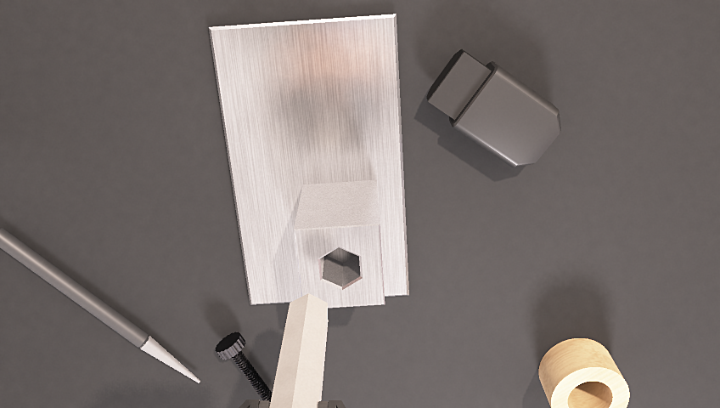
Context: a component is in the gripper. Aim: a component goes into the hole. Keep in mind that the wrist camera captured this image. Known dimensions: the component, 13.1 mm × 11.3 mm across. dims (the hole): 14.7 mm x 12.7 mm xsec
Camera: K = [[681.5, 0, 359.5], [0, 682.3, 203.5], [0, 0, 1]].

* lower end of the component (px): [309, 312]
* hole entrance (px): [340, 268]
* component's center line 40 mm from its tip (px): [297, 397]
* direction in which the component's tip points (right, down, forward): [0.00, -0.37, 0.93]
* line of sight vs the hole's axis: 28 deg
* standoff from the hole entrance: 22.1 mm
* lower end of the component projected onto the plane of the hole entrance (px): [313, 276]

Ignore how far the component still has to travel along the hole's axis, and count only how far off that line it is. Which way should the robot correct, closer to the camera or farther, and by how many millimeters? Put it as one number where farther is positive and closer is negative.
-4.0 mm

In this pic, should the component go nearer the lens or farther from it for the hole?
Nearer

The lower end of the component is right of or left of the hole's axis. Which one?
left

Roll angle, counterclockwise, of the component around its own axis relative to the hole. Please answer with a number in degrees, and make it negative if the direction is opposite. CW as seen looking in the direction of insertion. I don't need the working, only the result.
-5

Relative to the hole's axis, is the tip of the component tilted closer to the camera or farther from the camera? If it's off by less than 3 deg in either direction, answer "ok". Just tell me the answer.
ok
